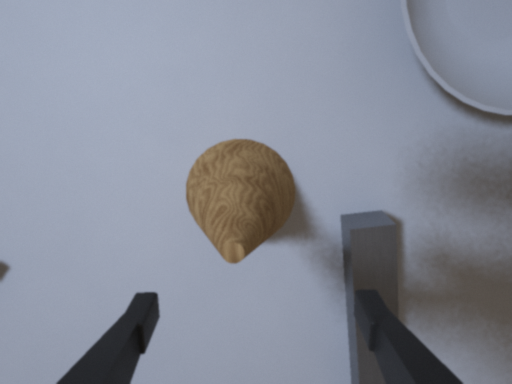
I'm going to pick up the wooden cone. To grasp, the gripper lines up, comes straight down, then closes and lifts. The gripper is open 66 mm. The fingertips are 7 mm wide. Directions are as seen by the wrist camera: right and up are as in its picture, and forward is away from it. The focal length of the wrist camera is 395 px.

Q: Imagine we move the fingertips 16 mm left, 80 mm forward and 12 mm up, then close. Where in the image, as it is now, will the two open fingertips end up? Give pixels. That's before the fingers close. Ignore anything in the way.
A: [165, 240] and [287, 239]

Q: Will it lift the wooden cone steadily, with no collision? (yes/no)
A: yes

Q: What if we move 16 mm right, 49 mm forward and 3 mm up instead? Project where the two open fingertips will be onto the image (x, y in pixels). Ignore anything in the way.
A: [219, 267] and [361, 265]

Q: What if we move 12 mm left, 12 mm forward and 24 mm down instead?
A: [134, 360] and [313, 358]

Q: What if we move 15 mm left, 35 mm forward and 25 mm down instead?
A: [144, 341] and [298, 339]
